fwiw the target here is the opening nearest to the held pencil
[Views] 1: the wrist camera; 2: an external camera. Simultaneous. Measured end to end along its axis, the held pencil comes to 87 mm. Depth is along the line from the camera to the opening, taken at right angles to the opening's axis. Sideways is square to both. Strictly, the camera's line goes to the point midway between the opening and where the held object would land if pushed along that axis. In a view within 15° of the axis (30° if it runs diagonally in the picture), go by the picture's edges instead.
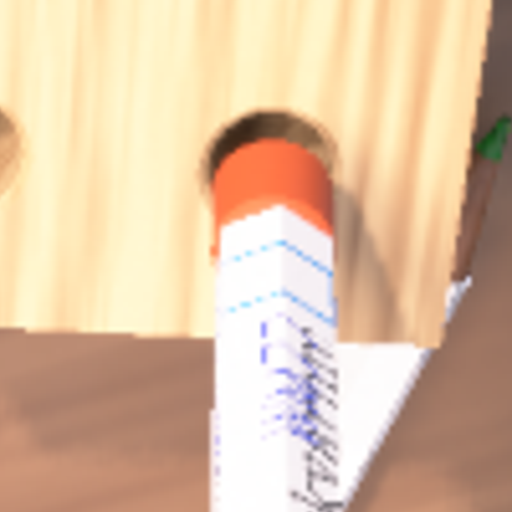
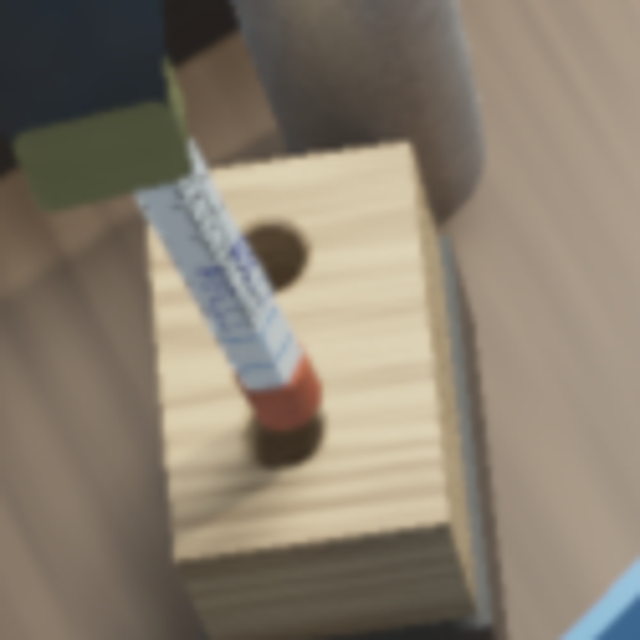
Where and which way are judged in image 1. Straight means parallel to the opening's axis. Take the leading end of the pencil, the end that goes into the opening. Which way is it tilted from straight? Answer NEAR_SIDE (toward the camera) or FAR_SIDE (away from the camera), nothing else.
NEAR_SIDE
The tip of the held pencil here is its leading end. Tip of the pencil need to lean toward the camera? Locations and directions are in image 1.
No
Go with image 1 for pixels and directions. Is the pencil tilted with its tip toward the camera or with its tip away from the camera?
It's tilted 4° with its tip toward the camera.
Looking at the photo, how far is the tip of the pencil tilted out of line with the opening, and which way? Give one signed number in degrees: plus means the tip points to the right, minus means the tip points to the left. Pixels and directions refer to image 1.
6°
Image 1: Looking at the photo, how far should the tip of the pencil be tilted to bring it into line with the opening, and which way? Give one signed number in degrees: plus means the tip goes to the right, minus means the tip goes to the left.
-6°
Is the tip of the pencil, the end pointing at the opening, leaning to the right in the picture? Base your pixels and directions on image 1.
Yes
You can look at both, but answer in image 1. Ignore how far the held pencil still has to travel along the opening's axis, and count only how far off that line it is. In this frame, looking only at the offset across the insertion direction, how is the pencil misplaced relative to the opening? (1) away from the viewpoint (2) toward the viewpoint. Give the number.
2
